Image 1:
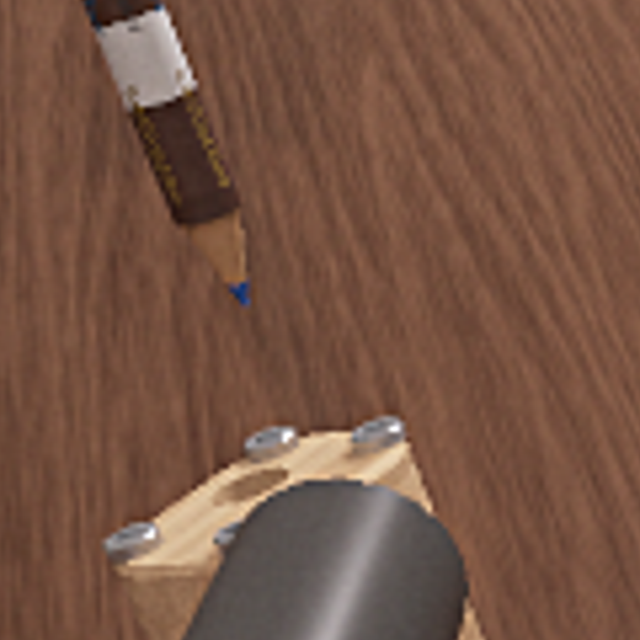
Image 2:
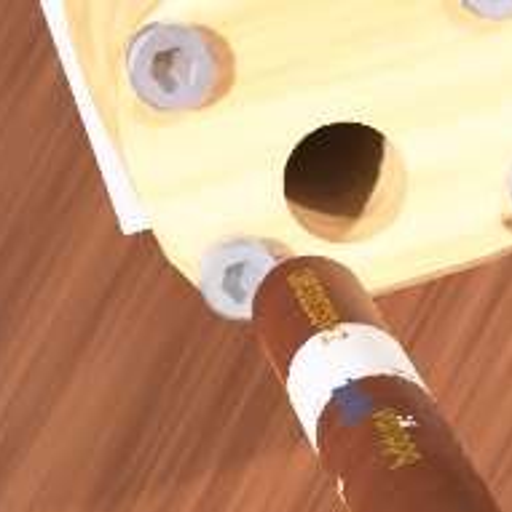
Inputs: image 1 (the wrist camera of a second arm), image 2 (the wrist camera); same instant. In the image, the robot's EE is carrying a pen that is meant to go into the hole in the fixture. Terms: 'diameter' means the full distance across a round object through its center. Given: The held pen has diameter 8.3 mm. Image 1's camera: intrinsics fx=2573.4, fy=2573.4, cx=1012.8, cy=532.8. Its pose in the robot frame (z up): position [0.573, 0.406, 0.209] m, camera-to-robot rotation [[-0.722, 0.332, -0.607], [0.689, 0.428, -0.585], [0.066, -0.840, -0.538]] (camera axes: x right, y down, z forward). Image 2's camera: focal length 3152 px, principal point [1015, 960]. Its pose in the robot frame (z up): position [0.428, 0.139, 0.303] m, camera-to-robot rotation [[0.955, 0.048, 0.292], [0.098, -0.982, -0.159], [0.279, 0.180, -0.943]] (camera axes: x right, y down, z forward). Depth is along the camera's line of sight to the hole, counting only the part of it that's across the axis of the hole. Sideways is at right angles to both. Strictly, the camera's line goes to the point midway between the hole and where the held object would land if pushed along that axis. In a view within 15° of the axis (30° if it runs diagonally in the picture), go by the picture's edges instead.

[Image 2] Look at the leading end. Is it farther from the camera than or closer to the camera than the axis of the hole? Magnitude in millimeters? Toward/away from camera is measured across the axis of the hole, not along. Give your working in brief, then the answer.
Image 2: leading end at [281, 259], hole at [345, 183]
Image 1: leading end at [246, 305], hole at [249, 486]
Let g be the gap along the axis, d the offset away from image 2's camera, and s the offset to the right in image 2
s ≈ -7.3 mm
In image 2 it looks 2.2 mm out along the axis: 0.33 g + 0.94 d + 0.04 s = 2.2
In image 1 it looks 20.5 mm out along the axis: 0.96 g + 0.16 d - 0.24 s = 20.5
Solving: g = 20.3 mm, d = -4.5 mm
Answer: closer, 4.5 mm

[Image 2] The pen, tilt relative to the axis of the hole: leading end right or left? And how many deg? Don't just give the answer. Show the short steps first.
Leading end at [281, 259]
30 mm back along its center line: [360, 400]
If it were straight, that would be at [360, 400]
The difference has a component of 0.0 px left
At about 15.07 px/mm, that's 0.0 / 15.07 = 0.0 mm
Its rear end leans asin(0.0 / 30) = 0° that way
Answer: 0 deg
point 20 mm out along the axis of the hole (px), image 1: [187, 337]
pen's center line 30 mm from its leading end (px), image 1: [149, 69]
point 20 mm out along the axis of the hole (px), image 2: [396, 261]
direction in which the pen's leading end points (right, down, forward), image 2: [-0.36, -0.49, 0.79]
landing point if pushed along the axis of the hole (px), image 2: [236, 179]
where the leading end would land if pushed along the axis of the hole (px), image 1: [307, 455]
